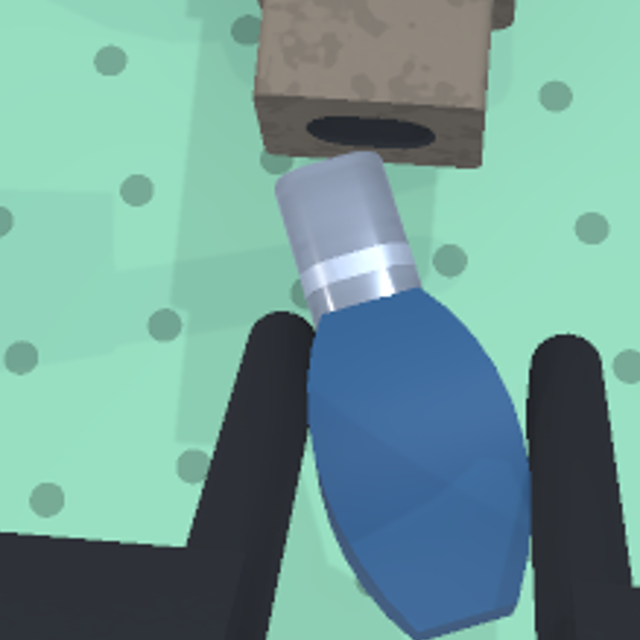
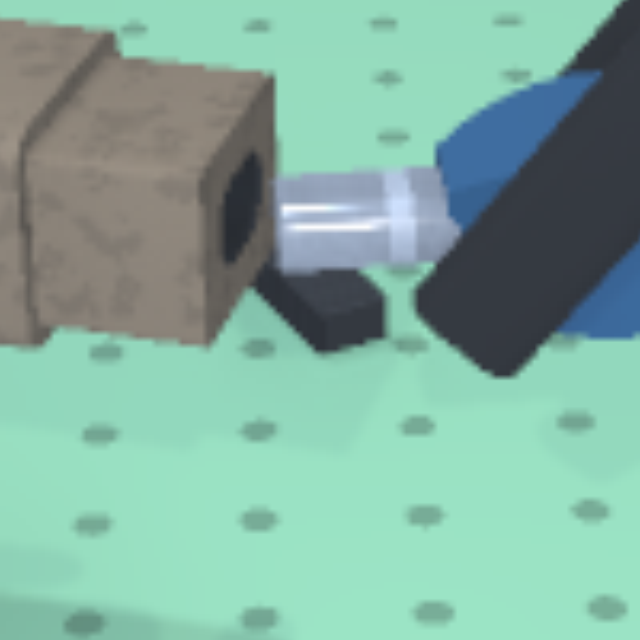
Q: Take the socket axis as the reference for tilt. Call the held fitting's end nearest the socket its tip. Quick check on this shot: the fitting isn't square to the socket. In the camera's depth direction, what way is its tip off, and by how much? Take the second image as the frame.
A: Toward the camera, 18°
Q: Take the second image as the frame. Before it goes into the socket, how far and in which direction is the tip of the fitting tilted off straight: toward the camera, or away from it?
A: 18° toward the camera
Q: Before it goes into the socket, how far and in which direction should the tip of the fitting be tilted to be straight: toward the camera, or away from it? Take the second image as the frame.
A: 18° away from the camera
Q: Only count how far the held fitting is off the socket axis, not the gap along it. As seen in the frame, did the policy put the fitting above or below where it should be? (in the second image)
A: Below
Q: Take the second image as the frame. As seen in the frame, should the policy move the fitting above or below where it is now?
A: Above
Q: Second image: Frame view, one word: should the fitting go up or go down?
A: up
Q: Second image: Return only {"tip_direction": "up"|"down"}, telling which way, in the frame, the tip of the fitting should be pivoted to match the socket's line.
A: {"tip_direction": "up"}
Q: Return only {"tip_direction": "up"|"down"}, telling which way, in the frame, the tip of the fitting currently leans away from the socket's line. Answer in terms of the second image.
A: {"tip_direction": "down"}
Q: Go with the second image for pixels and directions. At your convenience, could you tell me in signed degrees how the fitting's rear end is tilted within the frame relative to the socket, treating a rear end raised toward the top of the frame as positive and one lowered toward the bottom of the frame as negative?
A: +11°
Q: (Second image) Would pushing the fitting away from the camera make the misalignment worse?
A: No
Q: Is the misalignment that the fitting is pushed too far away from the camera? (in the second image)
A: No
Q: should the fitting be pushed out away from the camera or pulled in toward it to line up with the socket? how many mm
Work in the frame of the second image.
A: pushed out away from the camera, 3.5 mm
